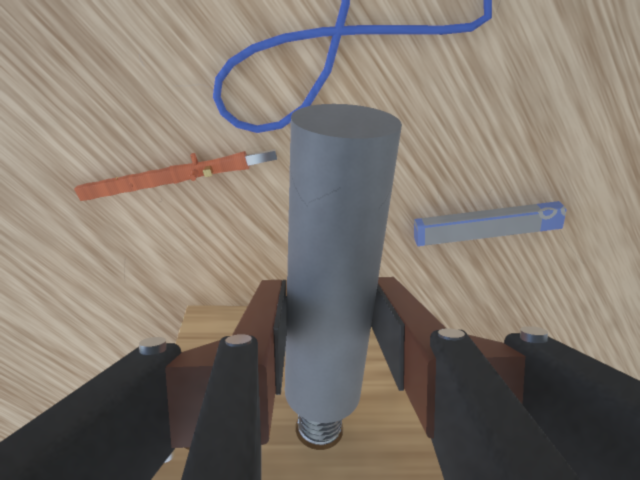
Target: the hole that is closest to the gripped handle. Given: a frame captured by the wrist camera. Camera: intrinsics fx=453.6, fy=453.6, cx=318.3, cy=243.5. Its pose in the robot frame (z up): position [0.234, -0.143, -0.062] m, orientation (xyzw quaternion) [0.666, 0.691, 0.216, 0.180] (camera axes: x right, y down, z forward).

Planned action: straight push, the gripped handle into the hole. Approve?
Yes. It's lined up and straight, so slide it straight in.
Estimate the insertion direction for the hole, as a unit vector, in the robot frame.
[1.00, 0.00, 0.00]
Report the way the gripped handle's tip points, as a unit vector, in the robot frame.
[1.00, 0.00, 0.00]
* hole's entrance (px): (319, 427)
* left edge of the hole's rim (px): (295, 425)
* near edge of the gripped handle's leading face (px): (318, 444)
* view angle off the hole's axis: 36 degrees
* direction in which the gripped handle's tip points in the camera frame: [-0.05, 0.84, 0.54]
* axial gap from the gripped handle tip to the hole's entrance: 0.8 mm
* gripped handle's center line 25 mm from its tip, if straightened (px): (323, 378)
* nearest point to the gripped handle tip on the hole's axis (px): (319, 426)
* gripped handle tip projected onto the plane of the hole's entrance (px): (319, 427)
